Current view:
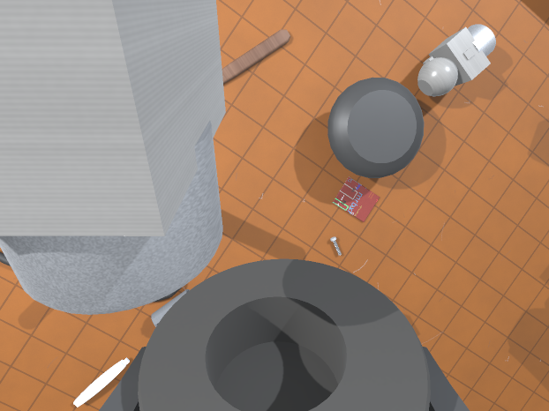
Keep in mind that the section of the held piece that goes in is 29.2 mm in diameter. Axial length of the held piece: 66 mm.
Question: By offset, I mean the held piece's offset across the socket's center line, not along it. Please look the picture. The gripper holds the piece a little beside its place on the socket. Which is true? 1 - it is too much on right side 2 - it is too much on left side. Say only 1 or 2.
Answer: 2

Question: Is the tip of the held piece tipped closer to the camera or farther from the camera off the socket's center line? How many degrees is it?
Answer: 4° farther

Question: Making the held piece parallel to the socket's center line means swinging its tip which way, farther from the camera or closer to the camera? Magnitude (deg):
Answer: 4° closer

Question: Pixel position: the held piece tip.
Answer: [131, 244]

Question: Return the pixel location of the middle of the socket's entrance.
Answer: [276, 346]

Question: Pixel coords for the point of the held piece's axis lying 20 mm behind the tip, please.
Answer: [96, 124]

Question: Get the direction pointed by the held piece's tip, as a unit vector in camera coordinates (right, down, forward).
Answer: [0.00, 0.86, 0.52]

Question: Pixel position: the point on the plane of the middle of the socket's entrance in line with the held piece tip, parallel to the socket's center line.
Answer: [161, 364]
